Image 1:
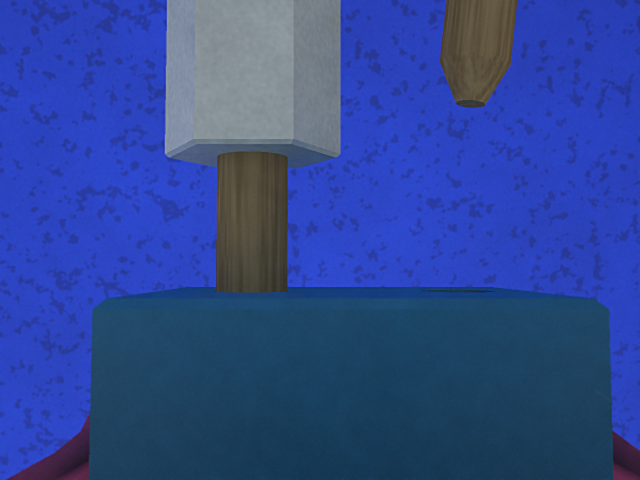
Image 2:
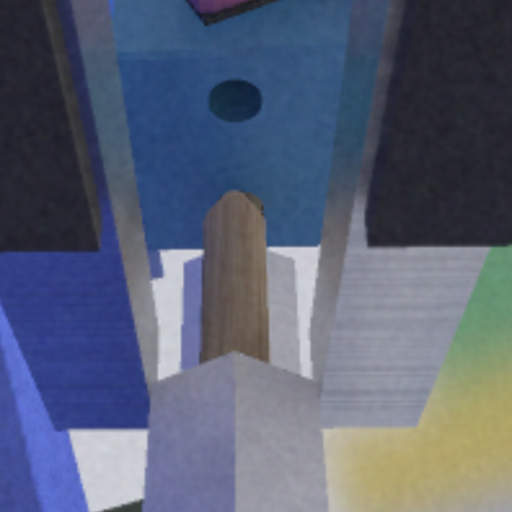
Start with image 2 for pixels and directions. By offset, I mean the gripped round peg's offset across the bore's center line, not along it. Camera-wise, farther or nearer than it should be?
Nearer
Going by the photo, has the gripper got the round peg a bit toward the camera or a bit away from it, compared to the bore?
A bit toward the camera, 2.1 mm.
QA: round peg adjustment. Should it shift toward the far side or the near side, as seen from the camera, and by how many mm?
Far side, 2.1 mm
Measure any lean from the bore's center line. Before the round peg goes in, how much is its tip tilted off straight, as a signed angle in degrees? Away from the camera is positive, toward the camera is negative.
+7°
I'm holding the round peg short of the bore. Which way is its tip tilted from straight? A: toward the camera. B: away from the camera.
B
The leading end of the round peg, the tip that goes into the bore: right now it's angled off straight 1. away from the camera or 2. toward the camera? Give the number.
1
